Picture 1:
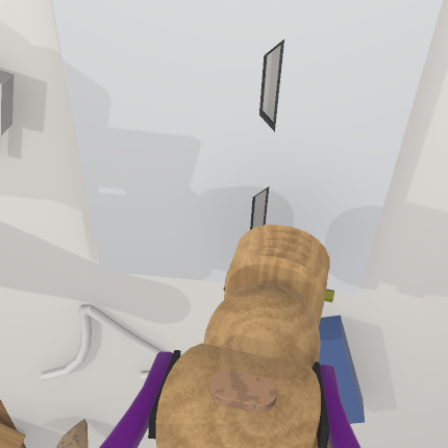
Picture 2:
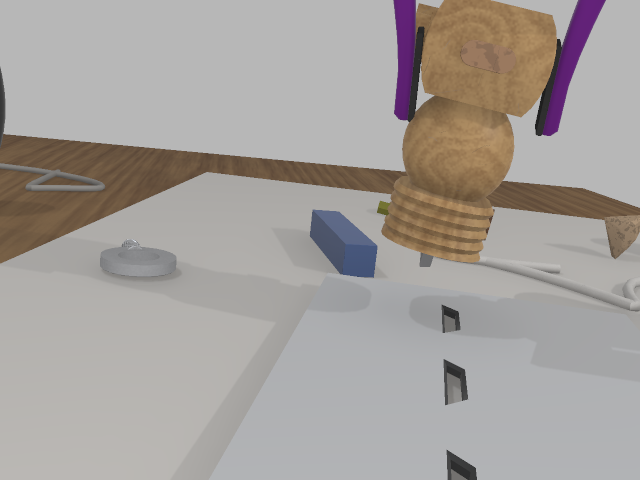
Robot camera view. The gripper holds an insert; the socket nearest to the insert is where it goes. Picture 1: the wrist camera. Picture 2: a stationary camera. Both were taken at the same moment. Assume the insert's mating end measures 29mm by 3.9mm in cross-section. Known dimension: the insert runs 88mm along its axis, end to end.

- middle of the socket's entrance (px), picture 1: (258, 218)
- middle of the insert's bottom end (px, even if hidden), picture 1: (284, 259)
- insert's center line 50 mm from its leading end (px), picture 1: (255, 370)
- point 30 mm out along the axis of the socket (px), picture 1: (251, 271)
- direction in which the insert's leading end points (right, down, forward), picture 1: [0.16, -0.58, 0.80]
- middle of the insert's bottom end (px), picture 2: (425, 258)
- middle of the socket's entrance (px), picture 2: (450, 319)
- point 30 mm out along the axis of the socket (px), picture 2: (463, 236)
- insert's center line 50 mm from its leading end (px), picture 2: (465, 120)
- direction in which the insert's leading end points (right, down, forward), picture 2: [-0.24, 0.94, 0.24]
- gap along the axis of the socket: 20.0 mm
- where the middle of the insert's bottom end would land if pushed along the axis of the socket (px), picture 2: (417, 312)
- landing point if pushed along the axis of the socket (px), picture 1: (285, 225)
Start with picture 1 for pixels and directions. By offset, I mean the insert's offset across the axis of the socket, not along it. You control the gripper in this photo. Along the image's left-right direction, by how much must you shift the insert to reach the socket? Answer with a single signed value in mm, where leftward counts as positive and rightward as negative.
+11.7 mm
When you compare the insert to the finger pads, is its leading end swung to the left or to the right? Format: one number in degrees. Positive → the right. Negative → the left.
8
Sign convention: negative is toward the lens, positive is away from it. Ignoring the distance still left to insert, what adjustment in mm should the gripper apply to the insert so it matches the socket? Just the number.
-2.4
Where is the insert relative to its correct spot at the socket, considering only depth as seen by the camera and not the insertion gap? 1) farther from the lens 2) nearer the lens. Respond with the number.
1
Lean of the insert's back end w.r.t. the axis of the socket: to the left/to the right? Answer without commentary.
left
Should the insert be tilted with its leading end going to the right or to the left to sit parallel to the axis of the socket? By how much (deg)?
left, 8°
